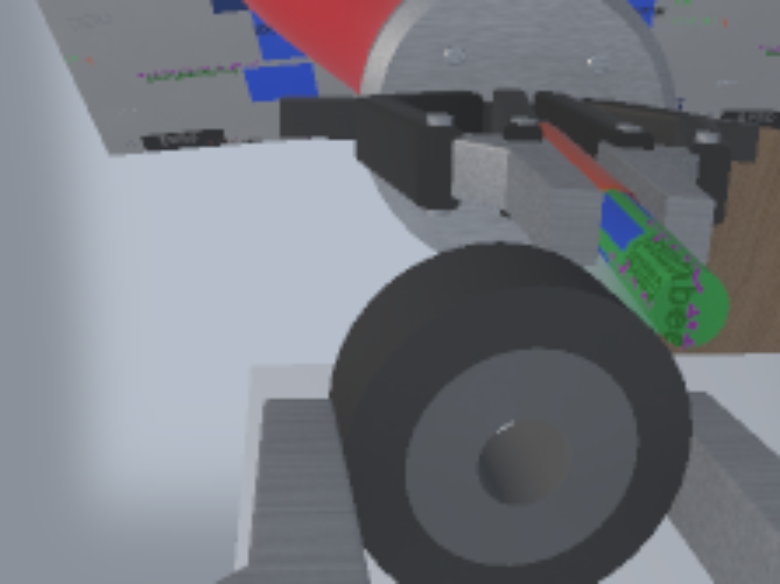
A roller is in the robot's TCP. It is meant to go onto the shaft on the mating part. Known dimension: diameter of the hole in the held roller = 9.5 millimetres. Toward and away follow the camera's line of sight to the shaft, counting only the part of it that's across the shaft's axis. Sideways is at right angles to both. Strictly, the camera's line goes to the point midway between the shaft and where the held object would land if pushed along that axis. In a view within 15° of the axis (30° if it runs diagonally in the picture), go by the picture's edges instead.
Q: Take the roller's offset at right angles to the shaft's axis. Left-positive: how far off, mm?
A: 25.2 mm

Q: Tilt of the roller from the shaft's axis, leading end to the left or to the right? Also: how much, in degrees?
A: Left, 7°

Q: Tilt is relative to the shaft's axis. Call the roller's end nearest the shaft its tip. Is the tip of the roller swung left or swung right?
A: It's swung left.
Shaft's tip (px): (691, 309)
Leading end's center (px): (487, 396)
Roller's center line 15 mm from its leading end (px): (522, 458)
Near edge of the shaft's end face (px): (674, 274)
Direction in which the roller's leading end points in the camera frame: [0.01, -0.42, 0.91]
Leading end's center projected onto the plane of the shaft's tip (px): (484, 387)
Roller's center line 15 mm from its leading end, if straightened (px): (502, 460)
